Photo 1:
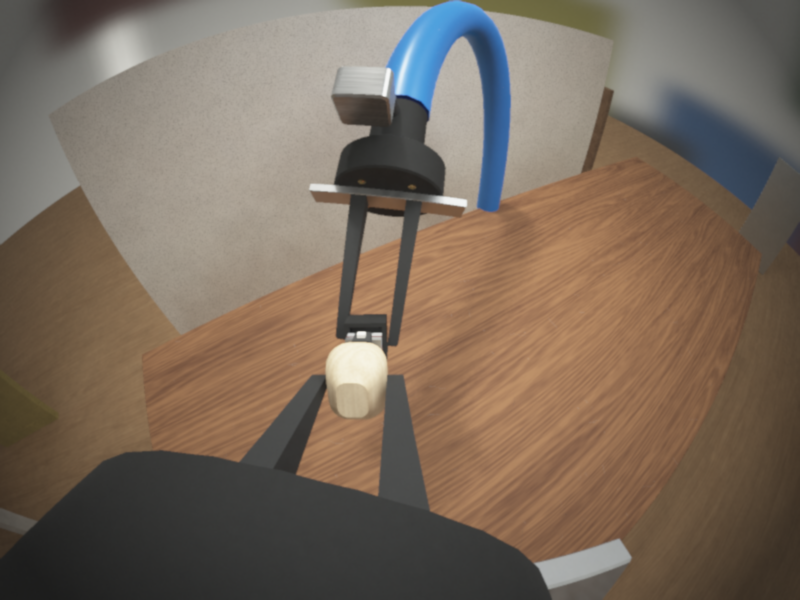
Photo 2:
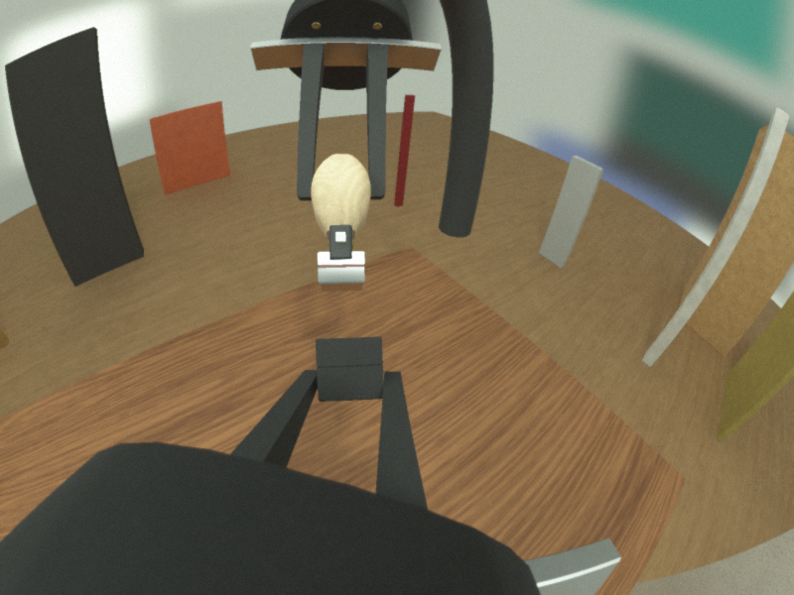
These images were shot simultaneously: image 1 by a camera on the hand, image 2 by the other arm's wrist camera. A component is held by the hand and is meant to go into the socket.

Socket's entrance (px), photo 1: (365,343)
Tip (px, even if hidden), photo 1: (365,348)
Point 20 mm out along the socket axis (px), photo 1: (362,354)
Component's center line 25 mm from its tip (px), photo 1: (361,366)
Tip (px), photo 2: (341,287)
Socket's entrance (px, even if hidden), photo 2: (348,338)
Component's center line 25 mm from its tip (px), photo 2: (341,230)
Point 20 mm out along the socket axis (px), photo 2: (346,291)
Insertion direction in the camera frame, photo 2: [0.05, 0.99, -0.15]
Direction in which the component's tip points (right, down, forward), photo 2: [0.05, 0.99, -0.15]
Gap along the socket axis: 21 mm
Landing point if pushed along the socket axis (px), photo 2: (343,338)
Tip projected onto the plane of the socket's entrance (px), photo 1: (368,337)

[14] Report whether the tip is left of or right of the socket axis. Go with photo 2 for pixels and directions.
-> Left

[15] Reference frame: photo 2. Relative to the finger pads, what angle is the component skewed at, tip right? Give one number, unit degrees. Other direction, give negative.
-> 0

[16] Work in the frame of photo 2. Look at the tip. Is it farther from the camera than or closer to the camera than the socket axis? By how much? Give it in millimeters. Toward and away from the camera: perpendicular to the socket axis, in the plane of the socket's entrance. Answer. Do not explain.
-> 4 mm closer

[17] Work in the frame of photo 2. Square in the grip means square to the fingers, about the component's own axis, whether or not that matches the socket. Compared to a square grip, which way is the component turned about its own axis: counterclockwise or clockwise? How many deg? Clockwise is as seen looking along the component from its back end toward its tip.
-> 0°

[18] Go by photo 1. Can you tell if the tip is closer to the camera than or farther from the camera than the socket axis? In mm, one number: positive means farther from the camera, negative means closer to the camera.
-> -4
